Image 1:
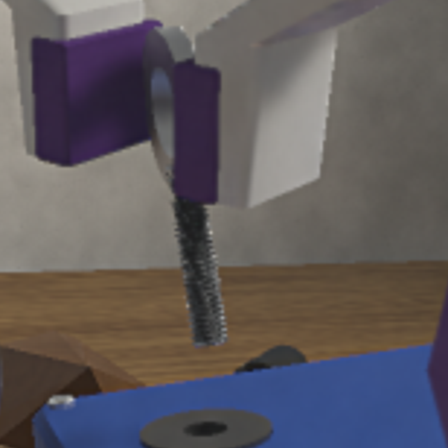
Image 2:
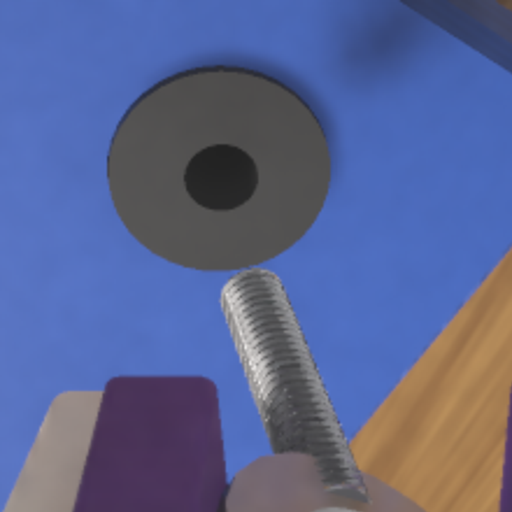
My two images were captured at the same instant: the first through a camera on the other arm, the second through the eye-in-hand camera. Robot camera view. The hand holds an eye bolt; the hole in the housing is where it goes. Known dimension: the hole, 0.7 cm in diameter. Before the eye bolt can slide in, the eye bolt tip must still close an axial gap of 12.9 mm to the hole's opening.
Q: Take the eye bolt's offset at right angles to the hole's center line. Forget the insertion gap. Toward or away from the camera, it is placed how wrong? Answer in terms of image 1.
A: Too far away from the camera
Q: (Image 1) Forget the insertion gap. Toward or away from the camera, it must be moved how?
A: Toward the camera
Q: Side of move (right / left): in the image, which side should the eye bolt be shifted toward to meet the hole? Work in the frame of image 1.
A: Left
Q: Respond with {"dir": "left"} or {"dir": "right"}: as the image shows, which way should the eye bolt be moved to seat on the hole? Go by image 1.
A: {"dir": "left"}
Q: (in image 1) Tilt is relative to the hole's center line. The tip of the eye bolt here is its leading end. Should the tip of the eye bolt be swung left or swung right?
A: It should be swung left.
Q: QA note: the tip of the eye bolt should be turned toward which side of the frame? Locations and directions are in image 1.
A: Left
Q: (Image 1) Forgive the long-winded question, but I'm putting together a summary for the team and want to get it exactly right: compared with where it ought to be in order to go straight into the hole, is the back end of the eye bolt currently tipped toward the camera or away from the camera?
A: Away
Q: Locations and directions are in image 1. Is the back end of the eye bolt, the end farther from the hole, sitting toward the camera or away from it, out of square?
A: Away from it
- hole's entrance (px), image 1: [205, 429]
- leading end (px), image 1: [210, 342]
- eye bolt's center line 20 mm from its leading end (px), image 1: [191, 216]
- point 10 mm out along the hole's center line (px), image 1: [200, 367]
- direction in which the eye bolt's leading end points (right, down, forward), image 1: [0.16, 0.97, 0.16]
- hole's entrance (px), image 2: [221, 178]
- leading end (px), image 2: [251, 293]
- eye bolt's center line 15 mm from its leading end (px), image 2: [292, 401]
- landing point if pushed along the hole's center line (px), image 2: [234, 213]
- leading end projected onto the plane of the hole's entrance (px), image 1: [216, 421]
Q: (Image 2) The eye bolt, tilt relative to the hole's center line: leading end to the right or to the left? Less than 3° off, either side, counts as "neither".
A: left
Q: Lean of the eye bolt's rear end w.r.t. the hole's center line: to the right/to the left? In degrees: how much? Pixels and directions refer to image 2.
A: right, 5.5°
